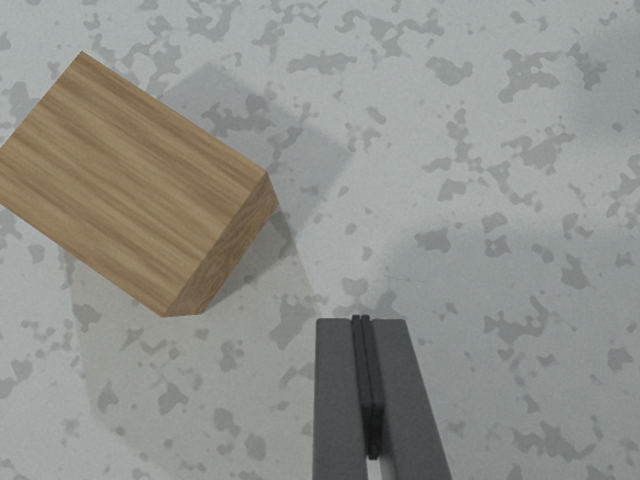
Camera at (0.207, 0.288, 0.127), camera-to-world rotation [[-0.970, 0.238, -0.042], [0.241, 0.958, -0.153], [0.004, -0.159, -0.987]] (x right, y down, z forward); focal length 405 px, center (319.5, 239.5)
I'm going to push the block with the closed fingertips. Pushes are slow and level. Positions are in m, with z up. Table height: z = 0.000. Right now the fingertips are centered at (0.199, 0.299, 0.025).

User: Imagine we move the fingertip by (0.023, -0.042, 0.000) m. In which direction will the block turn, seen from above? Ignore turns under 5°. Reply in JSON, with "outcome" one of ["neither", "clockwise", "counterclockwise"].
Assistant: {"outcome": "counterclockwise"}

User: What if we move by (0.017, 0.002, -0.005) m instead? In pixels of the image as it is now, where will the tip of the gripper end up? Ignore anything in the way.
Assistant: (294, 361)
